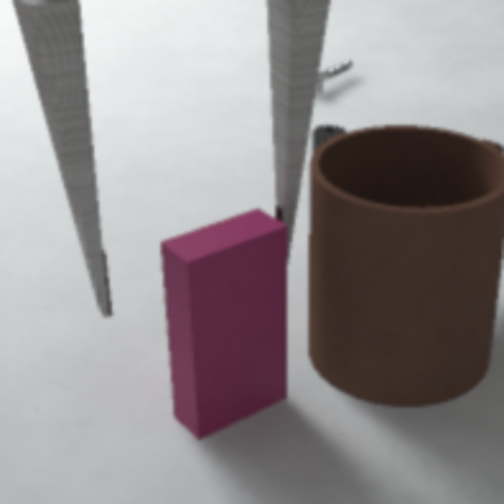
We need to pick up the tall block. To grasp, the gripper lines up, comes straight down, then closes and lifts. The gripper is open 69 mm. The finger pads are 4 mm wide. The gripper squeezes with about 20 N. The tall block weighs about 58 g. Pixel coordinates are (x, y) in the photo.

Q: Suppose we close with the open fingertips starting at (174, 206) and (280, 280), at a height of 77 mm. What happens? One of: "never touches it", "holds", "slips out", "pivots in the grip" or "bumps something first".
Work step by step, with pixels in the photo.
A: Way in: clear.
The fingers overlap it by 4 mm from their tips.
Width at the pads: 17 mm
Once gripped, the pads press on it head-on.
Weight: about 58 g
Center of mass: (228, 325), 1 mm horizontally from the middle of where it's gripped
The pads can hold that.
Answer: holds
